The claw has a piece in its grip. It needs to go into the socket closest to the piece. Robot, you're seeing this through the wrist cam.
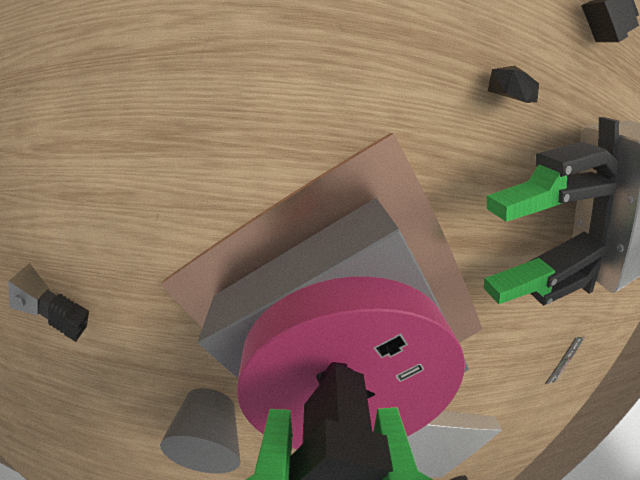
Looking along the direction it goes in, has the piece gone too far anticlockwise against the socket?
Yes

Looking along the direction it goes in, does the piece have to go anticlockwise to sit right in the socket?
No

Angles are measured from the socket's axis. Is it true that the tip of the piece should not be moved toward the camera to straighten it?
No

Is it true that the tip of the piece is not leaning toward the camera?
Yes

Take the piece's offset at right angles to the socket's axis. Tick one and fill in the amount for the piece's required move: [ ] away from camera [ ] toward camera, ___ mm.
Away from camera, 2.3 mm

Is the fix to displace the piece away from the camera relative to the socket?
Yes

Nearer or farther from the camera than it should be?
nearer

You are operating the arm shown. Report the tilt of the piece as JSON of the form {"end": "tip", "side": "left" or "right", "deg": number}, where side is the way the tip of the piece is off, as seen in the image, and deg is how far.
{"end": "tip", "side": "right", "deg": 3}

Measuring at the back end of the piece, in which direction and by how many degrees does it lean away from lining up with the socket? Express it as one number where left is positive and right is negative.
+3°
